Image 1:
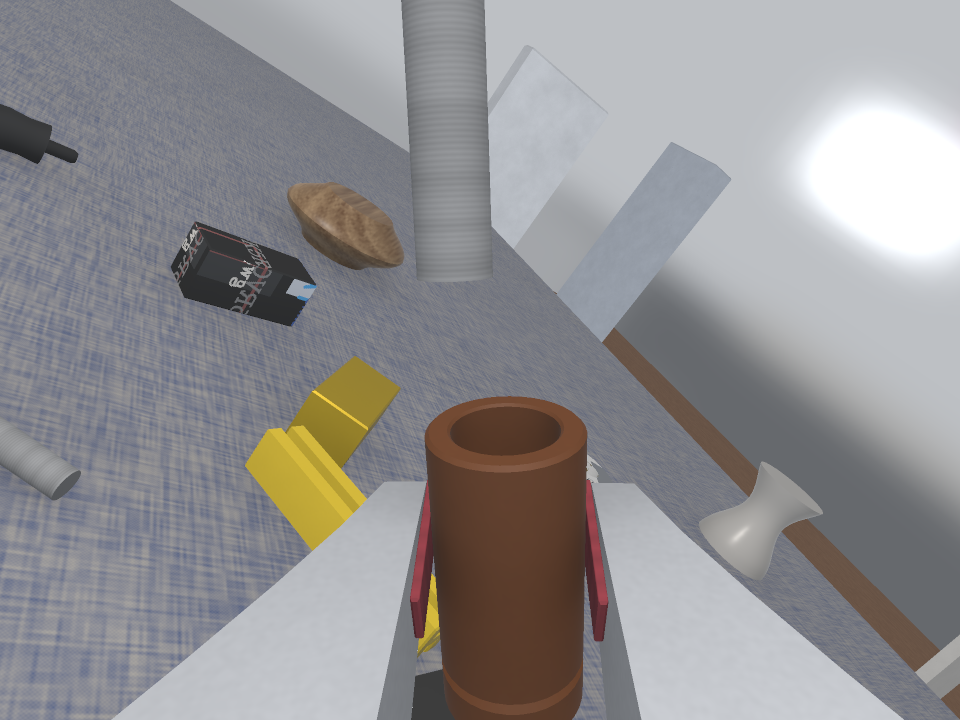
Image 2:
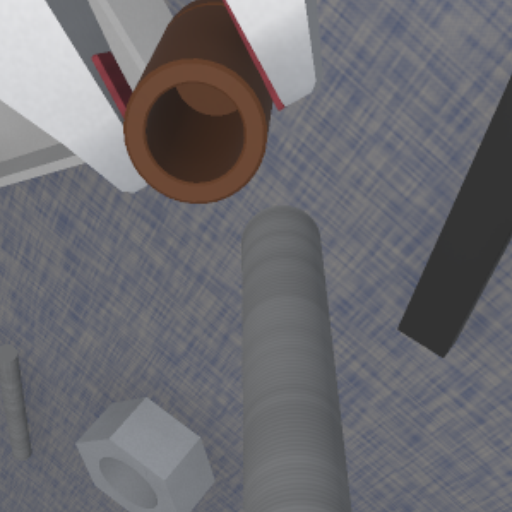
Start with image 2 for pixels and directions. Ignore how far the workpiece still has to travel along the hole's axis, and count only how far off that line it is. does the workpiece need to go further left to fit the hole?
yes

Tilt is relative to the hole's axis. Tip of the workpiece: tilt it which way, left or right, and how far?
5° to the right

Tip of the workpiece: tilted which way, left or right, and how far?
5° to the left

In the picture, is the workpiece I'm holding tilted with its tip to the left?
Yes

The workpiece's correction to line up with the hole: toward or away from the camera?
Toward

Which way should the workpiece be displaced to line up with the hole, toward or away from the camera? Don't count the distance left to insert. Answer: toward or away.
toward

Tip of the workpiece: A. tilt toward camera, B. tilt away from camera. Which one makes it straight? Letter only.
B
